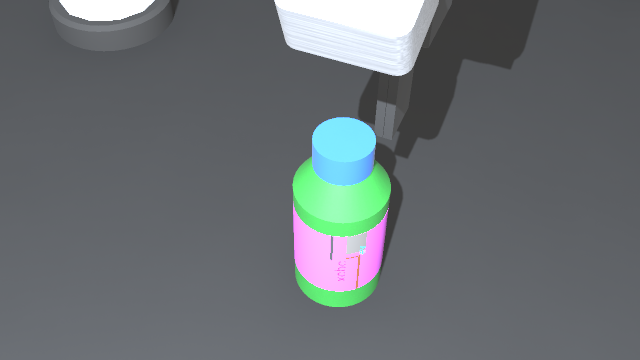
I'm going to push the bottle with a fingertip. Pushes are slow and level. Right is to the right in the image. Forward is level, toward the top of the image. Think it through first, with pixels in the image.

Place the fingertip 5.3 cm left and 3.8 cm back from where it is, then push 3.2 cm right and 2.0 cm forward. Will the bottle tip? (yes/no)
Center of mass: (339, 220)
Path: (273, 181) to (347, 147)
The push is 9.4 cm up, and the edge of the base is 2.3 cm past the center of mass.
Tipping takes table friction over about 0.2, and most tables have more.
Answer: yes
